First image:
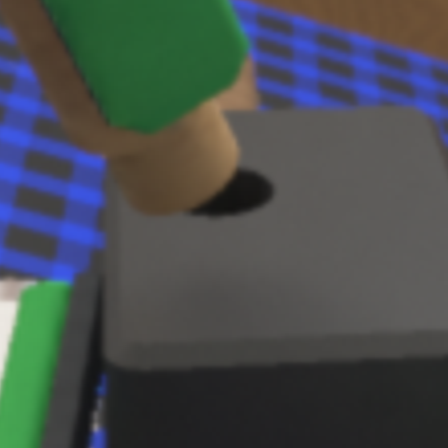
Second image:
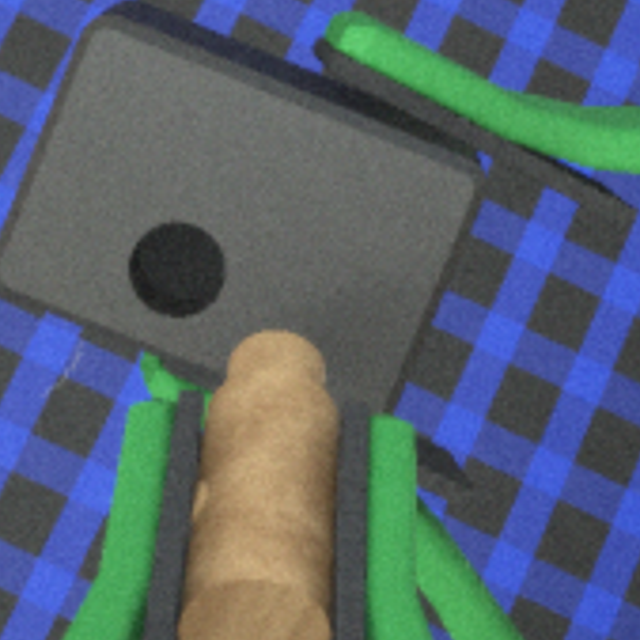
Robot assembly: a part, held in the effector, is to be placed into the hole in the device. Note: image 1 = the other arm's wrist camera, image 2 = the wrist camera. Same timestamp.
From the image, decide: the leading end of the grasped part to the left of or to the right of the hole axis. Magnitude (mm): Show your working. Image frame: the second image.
Tip at [276, 366], hole at [177, 270]
Gap along the axis ≈ 6.3 mm
Pushed straight in, it lands at [280, 345]
Its miss has a component of 121.4 px to the right
Scale that way ≈ 11.65 px/mm
Offset = 121.4 / 11.65 = 10.4 mm
=> 10.4 mm right
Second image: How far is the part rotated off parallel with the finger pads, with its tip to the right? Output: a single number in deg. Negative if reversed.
0
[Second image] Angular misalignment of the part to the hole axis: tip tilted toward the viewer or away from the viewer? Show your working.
Tip at [276, 366]
20 mm back along its center line: [261, 549]
If it were straight, that would be at [262, 445]
The difference has a component of 109.4 px away from the viewer
At about 13.44 px/mm, that's 109.4 / 13.44 = 8.1 mm
Its back end leans asin(8.1 / 20) = 24° that way, so its tip points toward the viewer
=> Toward
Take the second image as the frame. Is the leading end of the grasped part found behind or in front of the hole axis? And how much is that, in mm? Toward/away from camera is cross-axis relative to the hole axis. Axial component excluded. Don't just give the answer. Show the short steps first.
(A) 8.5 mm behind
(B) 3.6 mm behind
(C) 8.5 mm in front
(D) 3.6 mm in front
The second image: tip at [276, 366], hole at [177, 270]
The first image: tip at [183, 176], hole at [216, 190]
Let g be the gap along the axis, d the offset away from the second image's camera, and s the offset to the right in the second image
s ≈ 10.4 mm
In the second image it looks 3.8 mm out along the axis: 0.25 g + 0.96 d - 0.12 s = 3.8
In the first image it looks 1.0 mm out along the axis: 0.9 g - 0.06 d - 0.43 s = 1.0
Solving: g = 6.3 mm, d = 3.6 mm
=> B
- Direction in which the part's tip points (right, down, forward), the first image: [0.34, 0.82, 0.45]
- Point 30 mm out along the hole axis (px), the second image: [131, 369]
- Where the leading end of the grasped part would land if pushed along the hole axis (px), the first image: [183, 262]
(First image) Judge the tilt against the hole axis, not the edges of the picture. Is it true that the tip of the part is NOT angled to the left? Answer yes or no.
yes
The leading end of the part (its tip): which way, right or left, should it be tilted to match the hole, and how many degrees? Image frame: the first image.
Left, 23°
